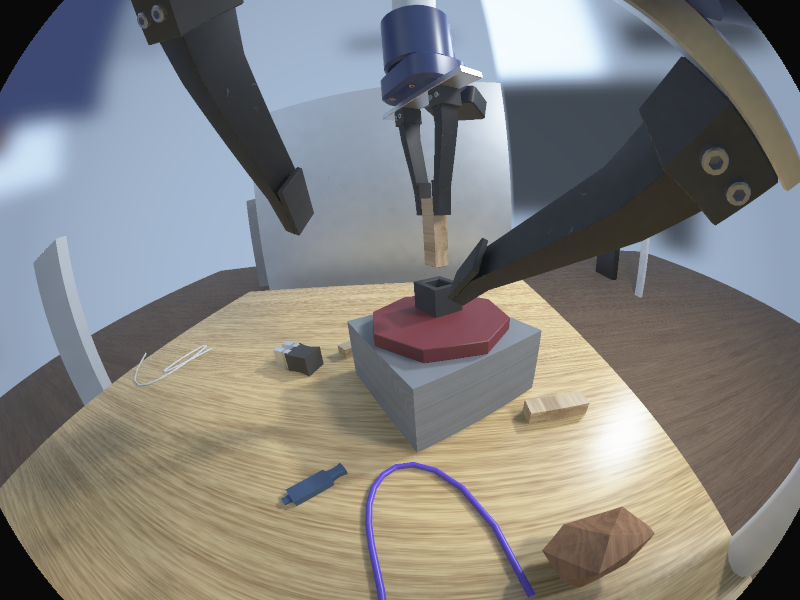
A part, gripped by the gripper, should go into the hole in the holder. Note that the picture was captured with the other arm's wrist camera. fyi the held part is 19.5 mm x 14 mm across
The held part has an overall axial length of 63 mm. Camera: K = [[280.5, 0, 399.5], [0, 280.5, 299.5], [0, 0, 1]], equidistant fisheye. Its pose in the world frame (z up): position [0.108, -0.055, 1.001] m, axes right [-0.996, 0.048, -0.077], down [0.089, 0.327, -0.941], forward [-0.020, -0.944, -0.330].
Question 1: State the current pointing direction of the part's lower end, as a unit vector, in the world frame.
[0.00, -0.01, -1.00]
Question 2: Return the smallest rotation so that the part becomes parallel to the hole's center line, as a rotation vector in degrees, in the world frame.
[0, 0, 0]
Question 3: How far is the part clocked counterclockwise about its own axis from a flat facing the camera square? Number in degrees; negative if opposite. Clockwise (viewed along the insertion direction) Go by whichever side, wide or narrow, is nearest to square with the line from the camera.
32
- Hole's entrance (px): [437, 282]
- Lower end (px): [436, 265]
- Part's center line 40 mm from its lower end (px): [434, 222]
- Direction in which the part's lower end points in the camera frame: [0.07, 0.94, 0.34]
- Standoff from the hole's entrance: 19.2 mm
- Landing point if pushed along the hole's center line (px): [437, 284]
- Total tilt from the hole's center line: 0°
